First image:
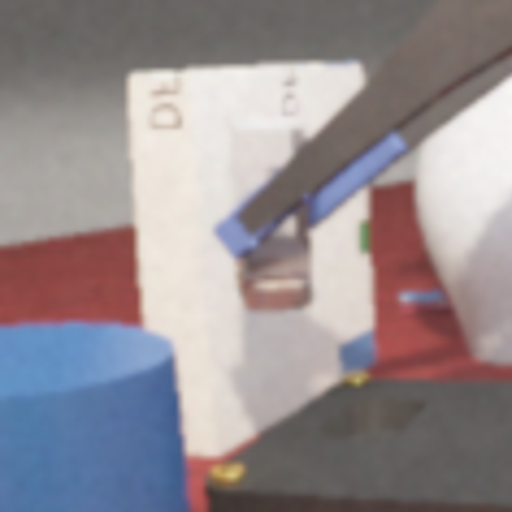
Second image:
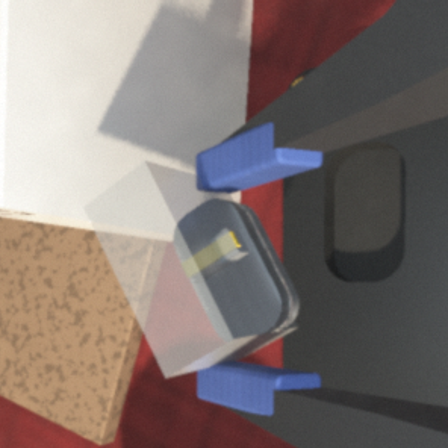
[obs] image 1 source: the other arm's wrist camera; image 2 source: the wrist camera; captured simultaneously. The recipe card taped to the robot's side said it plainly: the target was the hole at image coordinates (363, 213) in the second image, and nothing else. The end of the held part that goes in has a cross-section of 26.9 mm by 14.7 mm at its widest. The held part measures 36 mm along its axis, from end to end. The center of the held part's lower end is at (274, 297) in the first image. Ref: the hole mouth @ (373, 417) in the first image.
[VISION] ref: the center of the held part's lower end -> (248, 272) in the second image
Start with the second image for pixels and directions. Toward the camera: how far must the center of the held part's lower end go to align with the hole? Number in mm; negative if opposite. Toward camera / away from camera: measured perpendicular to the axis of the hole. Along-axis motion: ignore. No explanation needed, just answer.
11.3
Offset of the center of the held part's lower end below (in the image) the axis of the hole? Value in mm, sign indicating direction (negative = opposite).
17.0
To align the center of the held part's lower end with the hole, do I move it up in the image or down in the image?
up
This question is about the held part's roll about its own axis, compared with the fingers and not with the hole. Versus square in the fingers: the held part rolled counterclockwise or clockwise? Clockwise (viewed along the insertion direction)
counterclockwise
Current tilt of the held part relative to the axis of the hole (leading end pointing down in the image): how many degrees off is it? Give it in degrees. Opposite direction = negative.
-1
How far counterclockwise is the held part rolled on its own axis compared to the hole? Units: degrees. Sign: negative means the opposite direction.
28
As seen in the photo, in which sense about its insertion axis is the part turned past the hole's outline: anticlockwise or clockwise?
anticlockwise
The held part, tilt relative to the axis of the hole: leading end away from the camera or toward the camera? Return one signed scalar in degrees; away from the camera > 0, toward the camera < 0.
1
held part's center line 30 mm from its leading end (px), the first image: (266, 152)
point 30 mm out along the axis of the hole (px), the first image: (364, 281)
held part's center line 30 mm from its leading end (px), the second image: (175, 270)
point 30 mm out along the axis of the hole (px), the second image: (319, 195)
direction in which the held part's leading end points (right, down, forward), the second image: [0.44, -0.11, 0.89]
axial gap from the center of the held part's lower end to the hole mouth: 28.9 mm
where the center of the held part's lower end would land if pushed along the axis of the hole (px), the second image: (299, 276)
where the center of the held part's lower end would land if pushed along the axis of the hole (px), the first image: (284, 432)
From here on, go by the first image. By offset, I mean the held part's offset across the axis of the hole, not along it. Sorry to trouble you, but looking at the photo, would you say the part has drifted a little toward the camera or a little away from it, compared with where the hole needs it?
toward
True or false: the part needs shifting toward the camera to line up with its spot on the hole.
False
